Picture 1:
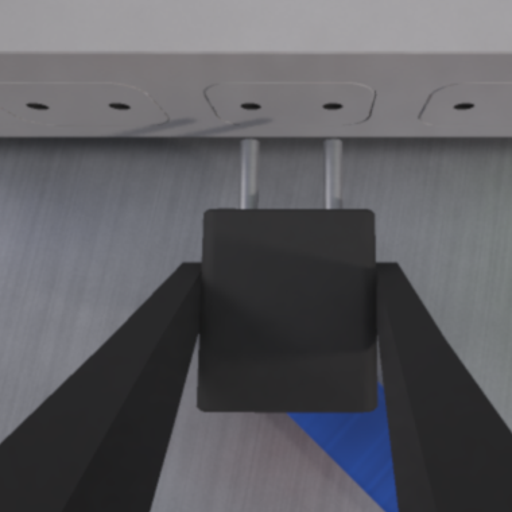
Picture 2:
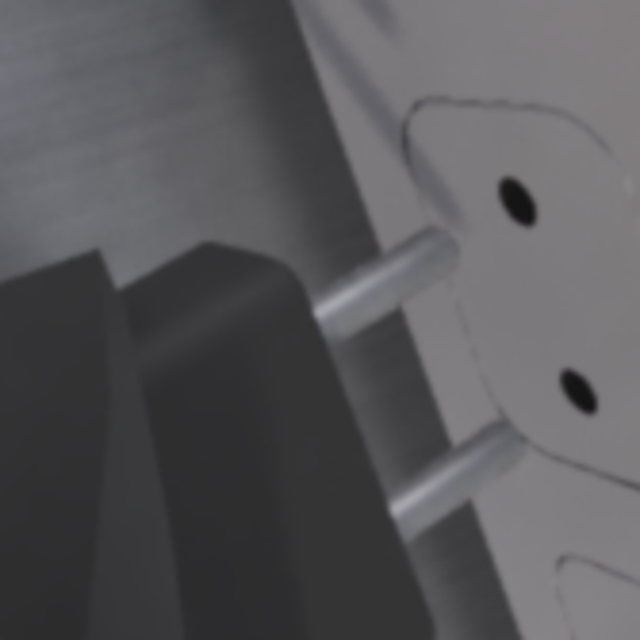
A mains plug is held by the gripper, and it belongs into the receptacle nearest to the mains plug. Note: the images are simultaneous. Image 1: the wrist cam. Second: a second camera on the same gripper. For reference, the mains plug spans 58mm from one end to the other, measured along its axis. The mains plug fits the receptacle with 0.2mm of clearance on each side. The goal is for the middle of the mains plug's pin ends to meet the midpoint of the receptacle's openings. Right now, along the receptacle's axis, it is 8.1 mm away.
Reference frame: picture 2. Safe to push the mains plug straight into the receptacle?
Yes. It's lined up and straight, so slide it straight in.
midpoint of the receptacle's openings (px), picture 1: (291, 106)
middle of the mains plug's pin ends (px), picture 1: (291, 140)
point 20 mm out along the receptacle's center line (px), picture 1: (290, 191)
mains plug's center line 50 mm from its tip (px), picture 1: (289, 365)
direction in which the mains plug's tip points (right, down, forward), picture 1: [0.00, -0.99, 0.16]
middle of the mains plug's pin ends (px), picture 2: (480, 344)
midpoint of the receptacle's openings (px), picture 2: (548, 299)
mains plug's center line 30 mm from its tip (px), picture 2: (193, 529)
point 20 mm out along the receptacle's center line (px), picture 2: (371, 414)
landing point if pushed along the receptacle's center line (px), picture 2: (549, 299)
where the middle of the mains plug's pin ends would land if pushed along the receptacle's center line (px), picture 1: (291, 106)
